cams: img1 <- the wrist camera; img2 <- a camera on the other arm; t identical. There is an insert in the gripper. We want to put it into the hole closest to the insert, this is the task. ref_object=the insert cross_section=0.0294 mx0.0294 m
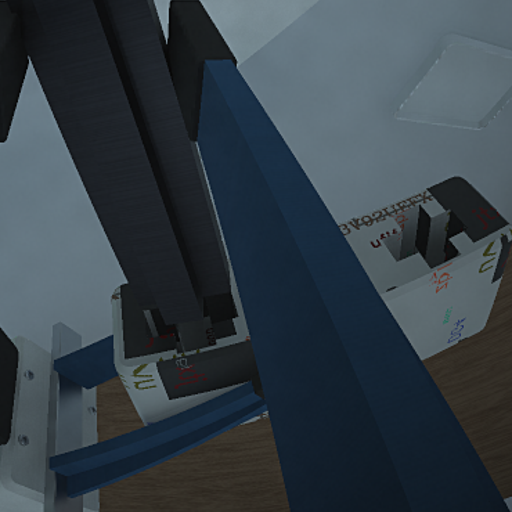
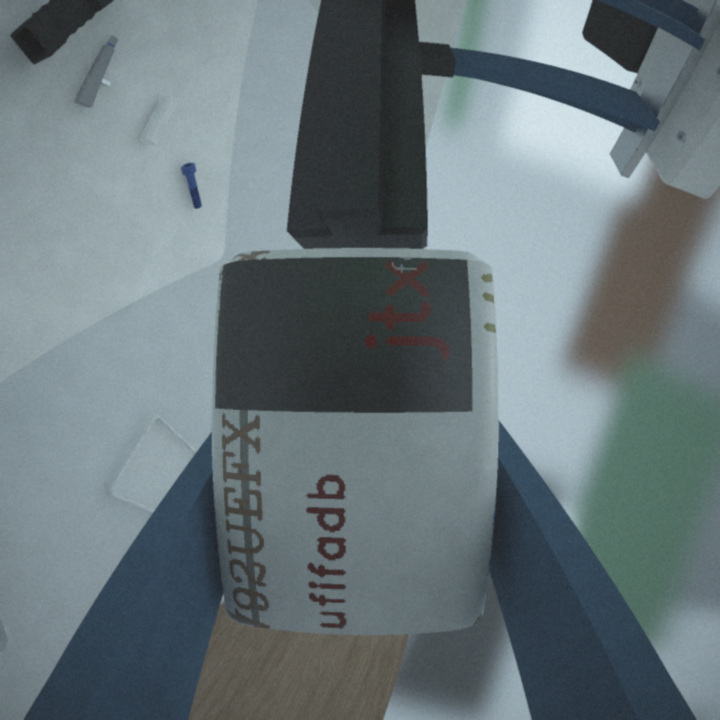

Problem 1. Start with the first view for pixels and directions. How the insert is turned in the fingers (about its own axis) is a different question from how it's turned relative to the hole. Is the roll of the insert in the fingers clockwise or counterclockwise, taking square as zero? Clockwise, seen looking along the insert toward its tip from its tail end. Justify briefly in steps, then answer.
Across its tip, its midline runs from (144, 294) to (226, 281)
Square in the fingers, that would run from (144, 298) to (226, 277)
So it's rolled about 7° clockwise
Answer: Clockwise
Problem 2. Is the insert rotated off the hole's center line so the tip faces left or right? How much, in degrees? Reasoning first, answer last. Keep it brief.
Tip at (185, 288)
50 mm back along its center line: (144, 174)
If it were straight, that would be at (153, 168)
The difference has a component of 9.8 px left
At about 3.77 px/mm, that's 9.8 / 3.77 = 2.6 mm
Its tail end leans asin(2.6 / 50) = 3° that way, so its tip points right
Answer: Right, 3°
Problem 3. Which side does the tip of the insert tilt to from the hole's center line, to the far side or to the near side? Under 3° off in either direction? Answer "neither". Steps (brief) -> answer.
Tip at (185, 288)
50 mm back along its center line: (144, 174)
If it were straight, that would be at (153, 168)
The difference has a component of 3.4 px to the near side
At about 2.1 px/mm, that's 3.4 / 2.1 = 1.6 mm
Its tail end leans asin(1.6 / 50) = 2° that way, so its tip points to the far side
Answer: neither
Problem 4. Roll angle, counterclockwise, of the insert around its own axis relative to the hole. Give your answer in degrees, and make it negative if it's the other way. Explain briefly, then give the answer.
Across its tip, its midline runs from (144, 294) to (226, 281)
Matched to the hole, that would run from (144, 298) to (226, 276)
So it's rolled about 9° clockwise
Answer: -9
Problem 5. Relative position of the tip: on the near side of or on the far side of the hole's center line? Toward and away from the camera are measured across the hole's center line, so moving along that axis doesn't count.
Far side
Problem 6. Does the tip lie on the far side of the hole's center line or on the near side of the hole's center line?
Far side
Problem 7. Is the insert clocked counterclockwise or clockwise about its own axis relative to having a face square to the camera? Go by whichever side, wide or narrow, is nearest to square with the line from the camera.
Clockwise
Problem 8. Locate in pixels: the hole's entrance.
(189, 314)
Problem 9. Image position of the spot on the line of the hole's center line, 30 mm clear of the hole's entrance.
(173, 255)
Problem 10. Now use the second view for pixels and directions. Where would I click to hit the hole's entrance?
(369, 292)
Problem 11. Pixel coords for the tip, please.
(359, 242)
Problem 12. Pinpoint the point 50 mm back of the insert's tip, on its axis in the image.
(366, 77)
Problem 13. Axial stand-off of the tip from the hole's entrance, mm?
11.5 mm
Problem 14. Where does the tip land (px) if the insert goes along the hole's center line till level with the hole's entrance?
(359, 293)
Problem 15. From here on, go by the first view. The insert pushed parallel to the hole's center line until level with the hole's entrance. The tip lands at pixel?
(191, 309)
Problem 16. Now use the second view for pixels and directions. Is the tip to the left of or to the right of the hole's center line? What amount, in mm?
Left, 2.2 mm
